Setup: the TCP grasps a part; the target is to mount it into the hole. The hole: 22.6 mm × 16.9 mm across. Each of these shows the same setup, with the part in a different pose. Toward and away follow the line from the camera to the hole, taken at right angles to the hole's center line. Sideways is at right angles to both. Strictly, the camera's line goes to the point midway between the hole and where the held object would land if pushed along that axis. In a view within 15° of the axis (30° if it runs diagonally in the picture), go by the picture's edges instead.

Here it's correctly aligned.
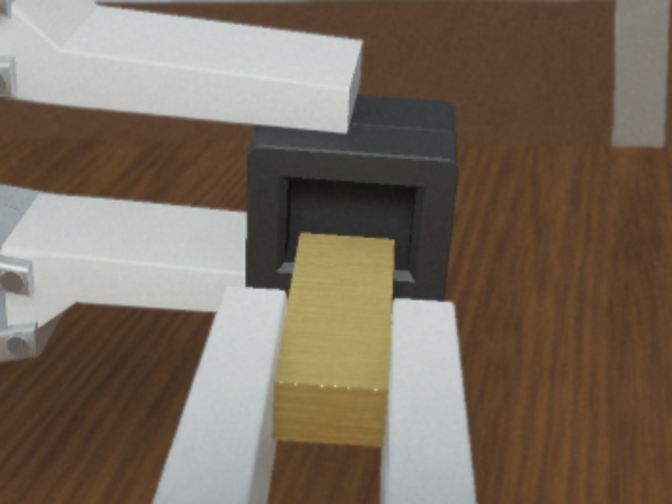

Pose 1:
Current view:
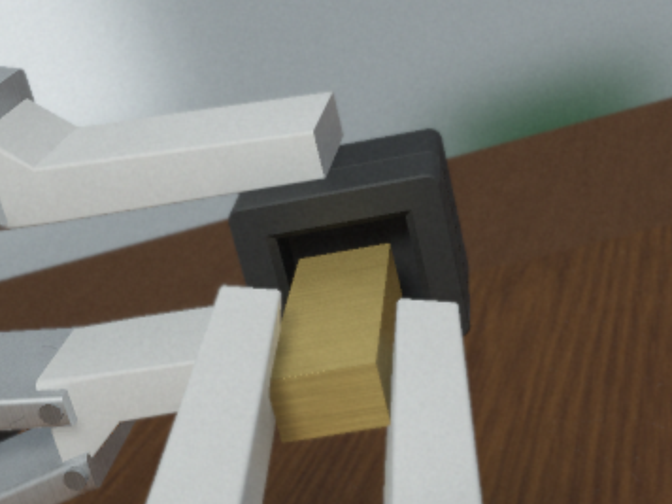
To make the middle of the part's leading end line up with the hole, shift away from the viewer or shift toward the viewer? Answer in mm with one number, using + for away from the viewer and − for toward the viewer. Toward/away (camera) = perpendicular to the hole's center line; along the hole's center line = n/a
0

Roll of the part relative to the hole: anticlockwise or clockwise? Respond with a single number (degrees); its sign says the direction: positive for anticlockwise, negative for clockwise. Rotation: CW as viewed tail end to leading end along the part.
0

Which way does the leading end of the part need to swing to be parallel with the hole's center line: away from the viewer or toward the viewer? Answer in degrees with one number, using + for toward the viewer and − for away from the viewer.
0

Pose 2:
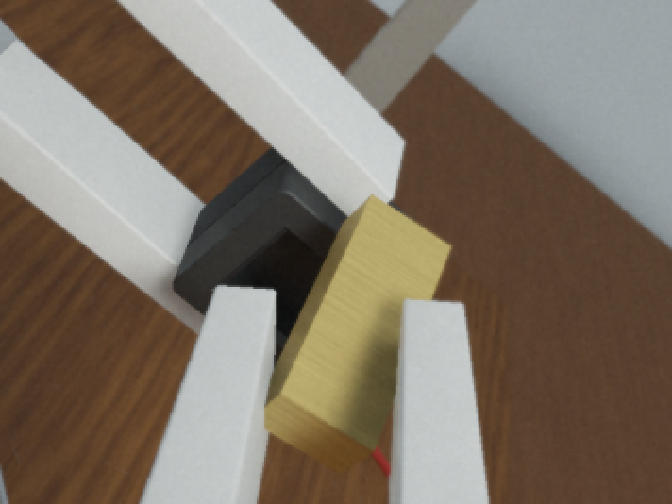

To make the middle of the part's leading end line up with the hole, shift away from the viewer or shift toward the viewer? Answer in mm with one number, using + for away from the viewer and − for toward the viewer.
22

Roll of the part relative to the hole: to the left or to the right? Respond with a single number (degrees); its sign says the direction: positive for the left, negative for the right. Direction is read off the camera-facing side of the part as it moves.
12

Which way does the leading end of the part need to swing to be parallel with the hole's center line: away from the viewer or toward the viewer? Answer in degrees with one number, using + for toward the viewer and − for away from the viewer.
-16

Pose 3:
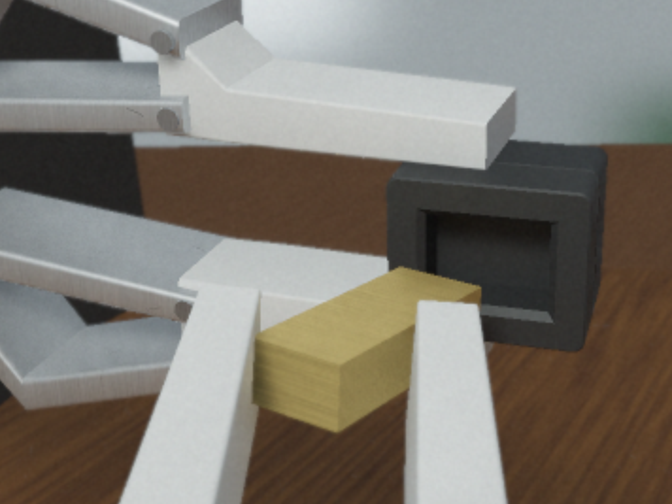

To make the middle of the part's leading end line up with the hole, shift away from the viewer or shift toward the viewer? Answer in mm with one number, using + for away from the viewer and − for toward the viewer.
-3

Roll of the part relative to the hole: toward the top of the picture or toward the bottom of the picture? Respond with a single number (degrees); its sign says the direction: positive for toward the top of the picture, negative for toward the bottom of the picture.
-1

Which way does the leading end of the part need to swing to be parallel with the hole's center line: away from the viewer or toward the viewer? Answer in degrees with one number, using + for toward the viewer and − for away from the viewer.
0

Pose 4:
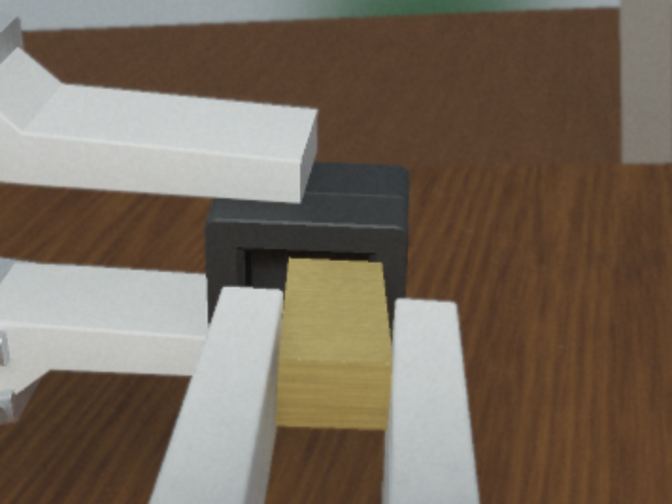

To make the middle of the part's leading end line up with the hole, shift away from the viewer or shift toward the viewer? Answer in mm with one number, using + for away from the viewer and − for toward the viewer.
10

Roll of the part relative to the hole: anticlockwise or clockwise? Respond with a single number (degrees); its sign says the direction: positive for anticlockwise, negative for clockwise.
-2

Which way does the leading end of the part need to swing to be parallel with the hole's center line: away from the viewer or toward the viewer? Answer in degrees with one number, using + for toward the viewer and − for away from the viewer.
11

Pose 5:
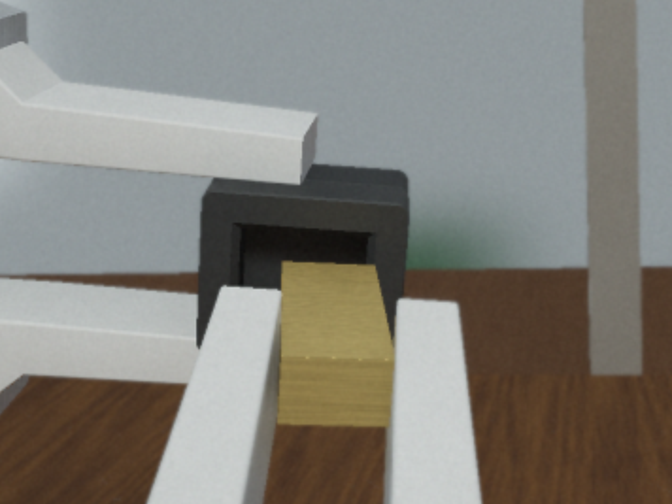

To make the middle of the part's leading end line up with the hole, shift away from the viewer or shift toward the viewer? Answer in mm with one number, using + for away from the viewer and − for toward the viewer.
1

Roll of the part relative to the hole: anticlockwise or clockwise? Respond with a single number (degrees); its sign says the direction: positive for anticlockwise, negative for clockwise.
0

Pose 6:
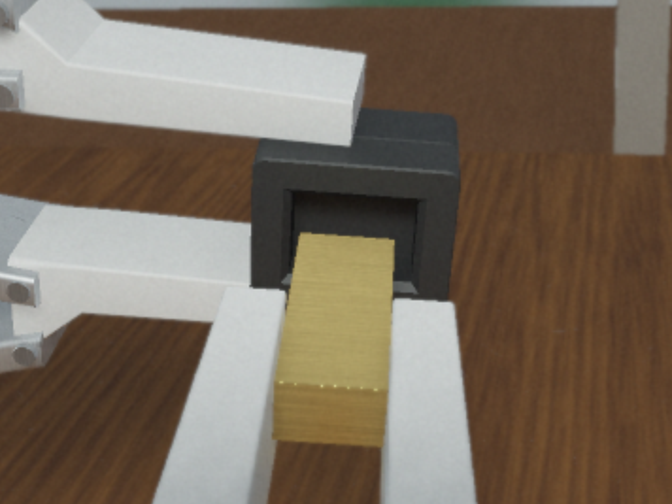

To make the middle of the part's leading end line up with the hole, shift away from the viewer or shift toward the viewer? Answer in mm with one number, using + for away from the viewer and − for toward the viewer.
3

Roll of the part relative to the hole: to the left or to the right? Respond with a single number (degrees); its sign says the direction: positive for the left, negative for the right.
0

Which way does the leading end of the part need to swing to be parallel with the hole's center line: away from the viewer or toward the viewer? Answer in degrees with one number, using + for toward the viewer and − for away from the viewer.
0

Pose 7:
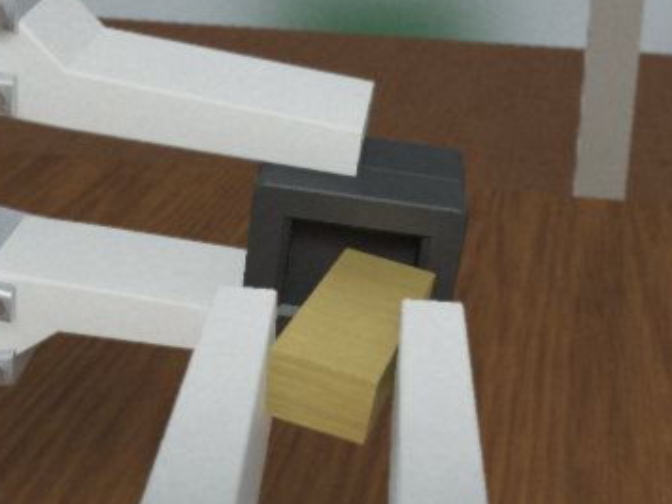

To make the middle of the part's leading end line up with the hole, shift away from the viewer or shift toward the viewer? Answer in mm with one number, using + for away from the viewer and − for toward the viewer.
0

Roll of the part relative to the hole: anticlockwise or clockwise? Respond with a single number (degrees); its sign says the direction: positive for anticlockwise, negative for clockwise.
-3

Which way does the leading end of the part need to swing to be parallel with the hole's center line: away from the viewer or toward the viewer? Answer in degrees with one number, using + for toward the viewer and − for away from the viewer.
8
